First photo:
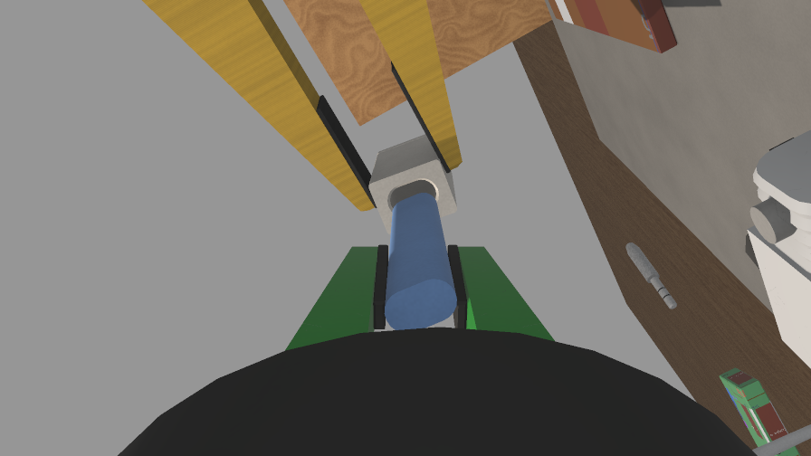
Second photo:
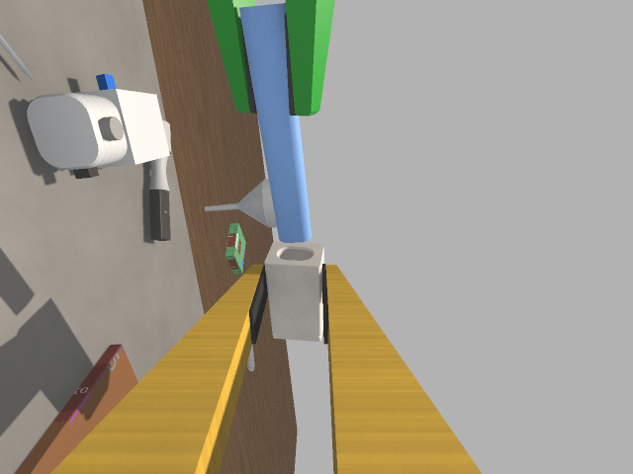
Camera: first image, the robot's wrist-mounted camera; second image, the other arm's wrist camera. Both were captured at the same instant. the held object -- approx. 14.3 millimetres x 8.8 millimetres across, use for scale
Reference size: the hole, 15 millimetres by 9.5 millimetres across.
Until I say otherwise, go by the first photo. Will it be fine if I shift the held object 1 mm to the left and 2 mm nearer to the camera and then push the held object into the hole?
No. Swing the held object's back end 5° further from the camera, pivoting on its tip. Roll it 2° clockwise, as seen from its back end. Then make that move, and push it straight in.

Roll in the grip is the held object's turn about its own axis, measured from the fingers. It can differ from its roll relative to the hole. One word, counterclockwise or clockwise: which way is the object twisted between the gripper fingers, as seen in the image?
counterclockwise

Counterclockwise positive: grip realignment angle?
-23°
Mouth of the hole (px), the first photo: (413, 198)
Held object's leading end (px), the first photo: (414, 210)
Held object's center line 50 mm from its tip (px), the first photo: (417, 256)
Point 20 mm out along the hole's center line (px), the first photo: (412, 218)
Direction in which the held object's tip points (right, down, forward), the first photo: [0.00, -0.25, 0.97]
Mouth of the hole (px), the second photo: (295, 253)
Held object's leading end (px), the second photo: (295, 236)
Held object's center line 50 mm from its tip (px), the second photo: (278, 119)
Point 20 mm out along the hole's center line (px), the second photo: (292, 212)
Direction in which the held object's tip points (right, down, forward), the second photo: [0.08, 0.82, 0.57]
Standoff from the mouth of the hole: 7 mm
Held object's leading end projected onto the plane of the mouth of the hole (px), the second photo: (296, 251)
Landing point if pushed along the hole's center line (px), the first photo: (415, 203)

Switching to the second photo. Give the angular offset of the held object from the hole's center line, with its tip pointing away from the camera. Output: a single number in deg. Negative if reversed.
4

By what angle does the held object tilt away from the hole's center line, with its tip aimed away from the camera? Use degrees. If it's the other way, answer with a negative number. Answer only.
4
